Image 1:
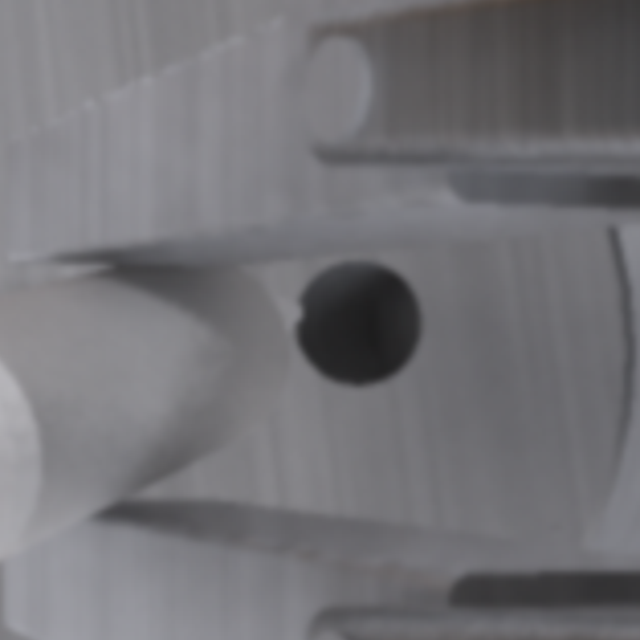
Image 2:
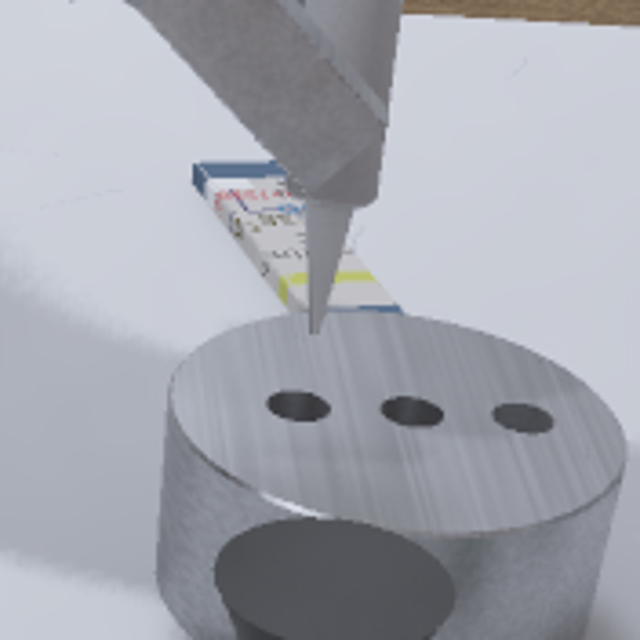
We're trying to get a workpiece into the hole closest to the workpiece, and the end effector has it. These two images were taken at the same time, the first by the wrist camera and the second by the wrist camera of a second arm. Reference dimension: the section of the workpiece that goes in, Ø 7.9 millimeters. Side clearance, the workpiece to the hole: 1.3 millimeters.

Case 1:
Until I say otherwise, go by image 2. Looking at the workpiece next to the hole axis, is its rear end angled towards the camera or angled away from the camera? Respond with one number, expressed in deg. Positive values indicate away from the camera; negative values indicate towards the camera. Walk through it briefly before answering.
Tip at [314, 333]
30 mm back along its center line: [338, 133]
If it were straight, that would be at [337, 142]
The difference has a component of 11.7 px away from the camera
At about 2.47 px/mm, that's 11.7 / 2.47 = 4.7 mm
Its rear end leans asin(4.7 / 30) = 9° that way, so its tip points towards the camera
So: 9
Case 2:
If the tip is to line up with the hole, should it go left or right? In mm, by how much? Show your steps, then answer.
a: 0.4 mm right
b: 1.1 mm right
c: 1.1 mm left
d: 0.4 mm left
Tip at [314, 333], hole at [298, 406]
Gap along the axis ≈ 12.9 mm
Pushed straight in, it lands at [305, 408]
Its miss has a component of 7.1 px right
Scale that way ≈ 6.29 px/mm
Offset = 7.1 / 6.29 = 1.1 mm
So: c
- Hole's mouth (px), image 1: [357, 323]
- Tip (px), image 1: [292, 311]
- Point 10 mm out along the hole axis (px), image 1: [318, 319]
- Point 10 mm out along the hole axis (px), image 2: [305, 348]
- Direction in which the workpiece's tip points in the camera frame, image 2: [-0.12, 0.86, 0.50]
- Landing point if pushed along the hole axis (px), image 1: [343, 316]
